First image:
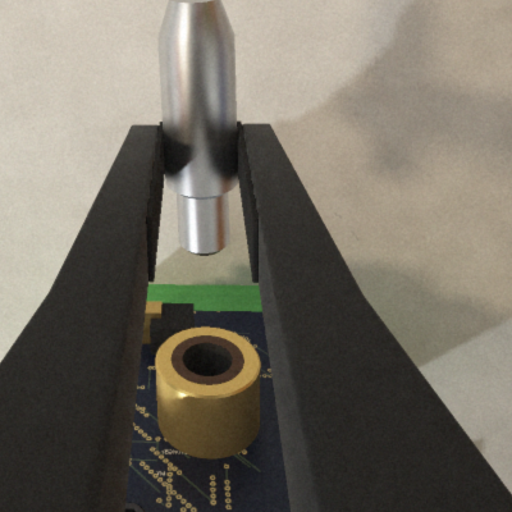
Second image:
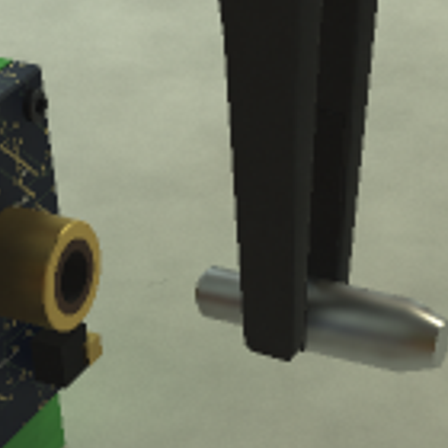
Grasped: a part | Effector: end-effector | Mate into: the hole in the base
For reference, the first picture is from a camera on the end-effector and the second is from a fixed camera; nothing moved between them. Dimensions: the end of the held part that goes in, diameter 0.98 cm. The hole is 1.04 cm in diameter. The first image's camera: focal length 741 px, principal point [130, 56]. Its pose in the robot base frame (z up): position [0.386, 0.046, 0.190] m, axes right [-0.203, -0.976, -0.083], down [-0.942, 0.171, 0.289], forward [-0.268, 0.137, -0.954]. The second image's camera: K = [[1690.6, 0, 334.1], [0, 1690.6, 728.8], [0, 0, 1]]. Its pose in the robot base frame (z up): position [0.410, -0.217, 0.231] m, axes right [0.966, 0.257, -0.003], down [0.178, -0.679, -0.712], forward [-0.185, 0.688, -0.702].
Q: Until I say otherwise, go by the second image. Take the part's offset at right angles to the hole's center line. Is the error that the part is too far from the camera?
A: No
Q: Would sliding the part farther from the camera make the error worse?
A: No
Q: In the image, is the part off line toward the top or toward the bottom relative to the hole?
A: Toward the top
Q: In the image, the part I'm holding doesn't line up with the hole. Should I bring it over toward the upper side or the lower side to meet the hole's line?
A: lower
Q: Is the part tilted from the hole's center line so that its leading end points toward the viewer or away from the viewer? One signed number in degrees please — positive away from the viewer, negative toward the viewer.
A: -1.1
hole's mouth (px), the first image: [207, 359]
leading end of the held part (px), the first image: [204, 246]
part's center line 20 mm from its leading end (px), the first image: [200, 150]
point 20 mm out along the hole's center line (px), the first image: [206, 275]
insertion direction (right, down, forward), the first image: [0.04, 0.96, 0.29]
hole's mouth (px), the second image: [74, 276]
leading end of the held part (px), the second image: [202, 290]
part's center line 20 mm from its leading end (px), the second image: [298, 311]
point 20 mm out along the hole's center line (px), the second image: [163, 298]
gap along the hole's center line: 28.9 mm
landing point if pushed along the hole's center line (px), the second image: [72, 259]
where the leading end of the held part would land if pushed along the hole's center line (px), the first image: [206, 371]
